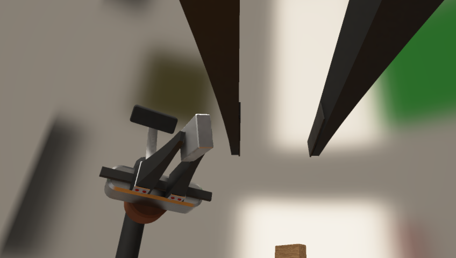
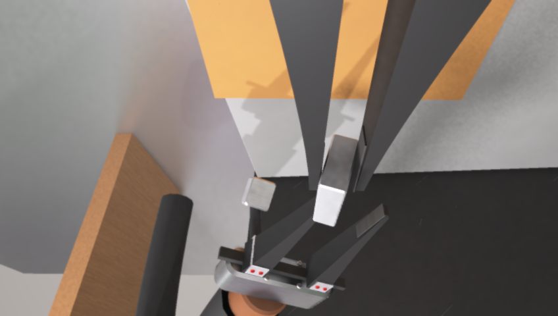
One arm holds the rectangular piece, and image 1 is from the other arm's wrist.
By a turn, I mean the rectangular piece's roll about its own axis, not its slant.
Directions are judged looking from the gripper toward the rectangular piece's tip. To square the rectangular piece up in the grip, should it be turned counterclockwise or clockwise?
Counterclockwise
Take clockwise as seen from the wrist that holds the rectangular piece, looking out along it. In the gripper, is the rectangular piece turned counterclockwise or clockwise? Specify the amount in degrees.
16° clockwise
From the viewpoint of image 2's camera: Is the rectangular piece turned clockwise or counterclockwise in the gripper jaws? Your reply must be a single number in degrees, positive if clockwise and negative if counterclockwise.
16
